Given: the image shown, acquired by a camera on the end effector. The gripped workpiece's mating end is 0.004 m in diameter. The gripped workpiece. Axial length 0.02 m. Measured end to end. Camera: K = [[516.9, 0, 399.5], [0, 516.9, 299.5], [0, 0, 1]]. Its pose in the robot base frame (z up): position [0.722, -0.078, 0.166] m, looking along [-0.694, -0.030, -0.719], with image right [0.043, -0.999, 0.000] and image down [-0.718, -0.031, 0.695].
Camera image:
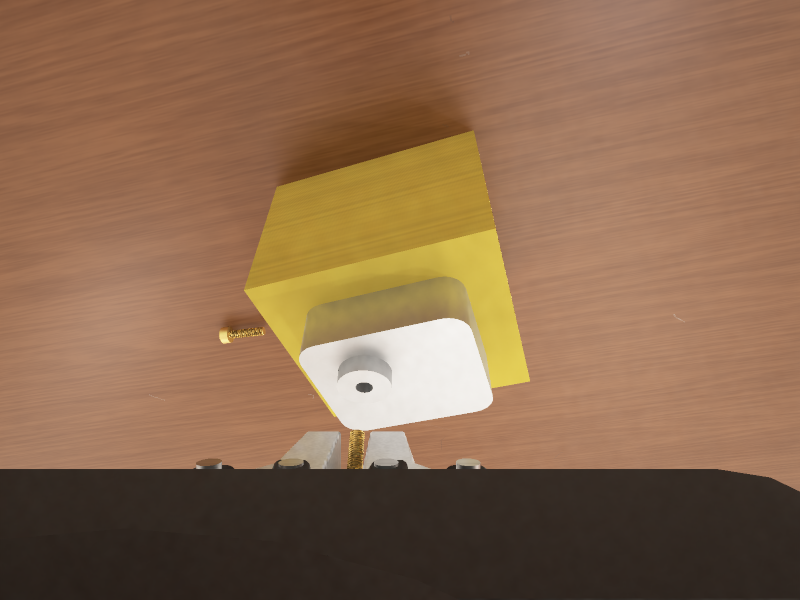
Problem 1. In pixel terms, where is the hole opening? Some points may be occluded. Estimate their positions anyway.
(364, 387)

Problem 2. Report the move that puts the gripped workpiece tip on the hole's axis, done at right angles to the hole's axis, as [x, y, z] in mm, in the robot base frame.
[-0.6, -1.1, 0.0]

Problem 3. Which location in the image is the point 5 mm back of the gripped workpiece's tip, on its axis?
(356, 450)

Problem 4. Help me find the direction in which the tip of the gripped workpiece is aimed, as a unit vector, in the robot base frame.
[0.00, 0.00, -1.00]

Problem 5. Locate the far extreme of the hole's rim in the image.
(363, 392)

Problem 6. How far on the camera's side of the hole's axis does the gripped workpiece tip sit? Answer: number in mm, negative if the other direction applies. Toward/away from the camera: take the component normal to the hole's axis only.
0.5

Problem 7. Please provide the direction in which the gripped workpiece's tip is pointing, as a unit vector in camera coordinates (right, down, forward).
[0.00, -0.69, 0.72]

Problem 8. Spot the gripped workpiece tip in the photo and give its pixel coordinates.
(357, 433)

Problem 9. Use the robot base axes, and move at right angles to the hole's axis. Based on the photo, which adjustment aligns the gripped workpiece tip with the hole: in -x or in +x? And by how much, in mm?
-x, 0.6 mm

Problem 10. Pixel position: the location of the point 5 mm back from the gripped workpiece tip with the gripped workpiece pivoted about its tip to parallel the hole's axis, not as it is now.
(356, 450)

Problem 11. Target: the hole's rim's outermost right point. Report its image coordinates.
(372, 388)

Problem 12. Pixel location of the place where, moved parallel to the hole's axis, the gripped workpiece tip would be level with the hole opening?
(360, 386)

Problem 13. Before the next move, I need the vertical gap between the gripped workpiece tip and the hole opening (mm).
15.1 mm

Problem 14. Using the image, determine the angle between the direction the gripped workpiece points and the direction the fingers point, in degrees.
43.9 degrees
